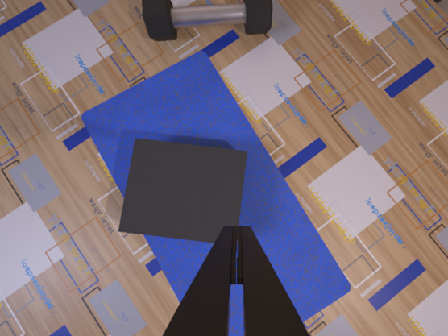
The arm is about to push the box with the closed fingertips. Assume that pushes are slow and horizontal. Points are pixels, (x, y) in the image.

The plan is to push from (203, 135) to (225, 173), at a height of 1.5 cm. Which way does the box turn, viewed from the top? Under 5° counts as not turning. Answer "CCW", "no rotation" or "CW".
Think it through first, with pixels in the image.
In the image, it goes mostly down.
The center of mass is at (188, 192).
The push's line passes right of the center of mass.
Pushing down, right of the center of mass, turns it clockwise.
Answer: CW
